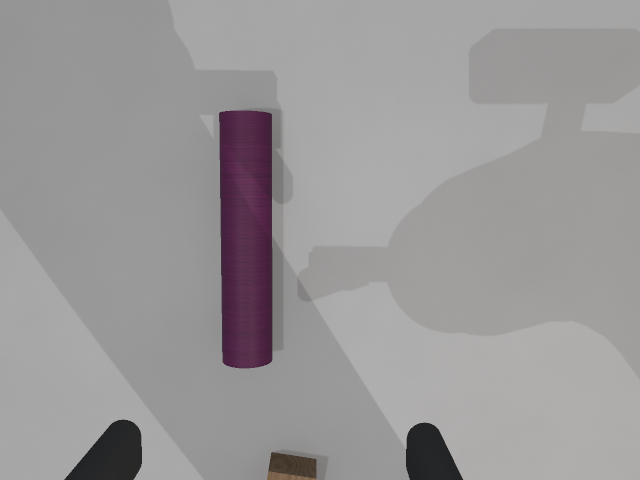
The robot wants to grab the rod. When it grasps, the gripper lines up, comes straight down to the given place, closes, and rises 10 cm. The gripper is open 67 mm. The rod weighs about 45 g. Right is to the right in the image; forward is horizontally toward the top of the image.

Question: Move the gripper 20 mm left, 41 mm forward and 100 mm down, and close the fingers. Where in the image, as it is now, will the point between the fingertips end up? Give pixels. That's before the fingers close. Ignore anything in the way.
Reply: (244, 244)

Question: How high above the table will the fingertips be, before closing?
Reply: 32 mm

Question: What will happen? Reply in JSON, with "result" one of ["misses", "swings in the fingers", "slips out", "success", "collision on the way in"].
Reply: {"result": "misses"}

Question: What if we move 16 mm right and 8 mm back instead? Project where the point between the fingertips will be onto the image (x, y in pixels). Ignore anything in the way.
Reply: (336, 478)
